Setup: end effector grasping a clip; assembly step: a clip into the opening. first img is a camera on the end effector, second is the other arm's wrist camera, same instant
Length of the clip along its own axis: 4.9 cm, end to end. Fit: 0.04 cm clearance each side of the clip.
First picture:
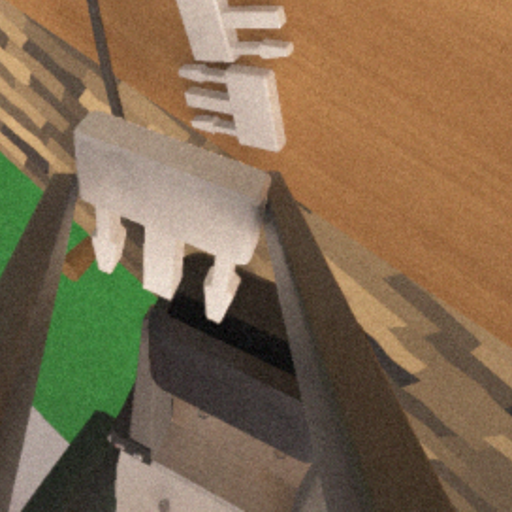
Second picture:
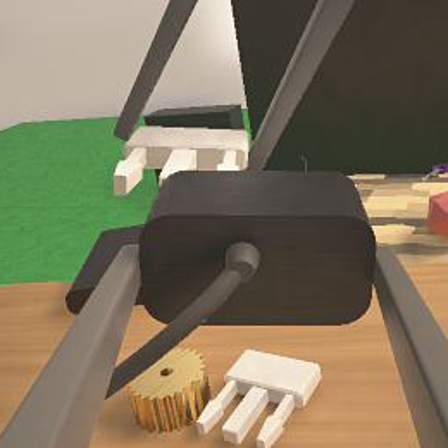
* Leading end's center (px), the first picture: [162, 284]
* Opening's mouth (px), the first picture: [239, 334]
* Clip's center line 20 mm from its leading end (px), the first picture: [165, 237]
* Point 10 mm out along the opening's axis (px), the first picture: [243, 315]
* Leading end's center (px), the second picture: [172, 187]
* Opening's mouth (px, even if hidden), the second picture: [245, 203]
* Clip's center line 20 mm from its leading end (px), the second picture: [182, 164]
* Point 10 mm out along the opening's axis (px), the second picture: [246, 188]
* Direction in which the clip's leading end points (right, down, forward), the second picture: [0.03, 0.28, -0.96]
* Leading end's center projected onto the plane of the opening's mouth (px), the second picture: [167, 200]
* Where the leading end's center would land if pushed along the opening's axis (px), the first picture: [162, 301]
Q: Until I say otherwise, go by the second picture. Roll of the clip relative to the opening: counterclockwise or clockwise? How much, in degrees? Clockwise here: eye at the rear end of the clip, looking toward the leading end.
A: 1 deg counterclockwise
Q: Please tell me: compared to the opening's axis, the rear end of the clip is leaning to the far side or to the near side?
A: Far side
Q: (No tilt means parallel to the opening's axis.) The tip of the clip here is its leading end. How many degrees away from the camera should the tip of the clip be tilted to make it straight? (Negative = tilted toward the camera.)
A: 3°
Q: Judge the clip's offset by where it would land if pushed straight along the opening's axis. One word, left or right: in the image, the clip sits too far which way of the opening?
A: left
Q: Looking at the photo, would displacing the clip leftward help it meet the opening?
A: No
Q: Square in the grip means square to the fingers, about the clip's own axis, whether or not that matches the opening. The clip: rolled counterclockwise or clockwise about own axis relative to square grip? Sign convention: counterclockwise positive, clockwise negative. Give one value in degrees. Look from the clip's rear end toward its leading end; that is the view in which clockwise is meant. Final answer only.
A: -25
